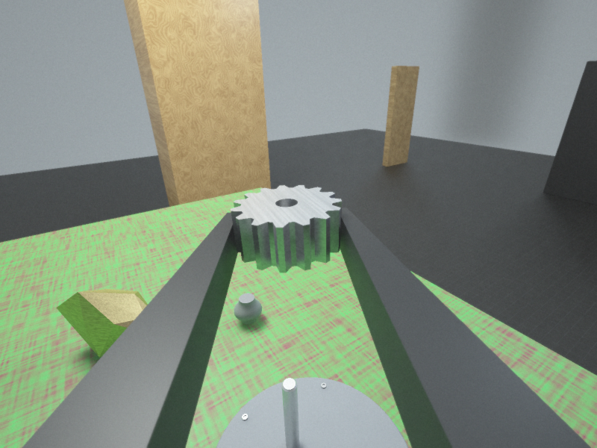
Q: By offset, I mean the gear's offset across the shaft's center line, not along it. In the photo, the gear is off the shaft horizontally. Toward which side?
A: The right side

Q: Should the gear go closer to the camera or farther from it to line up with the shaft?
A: Farther
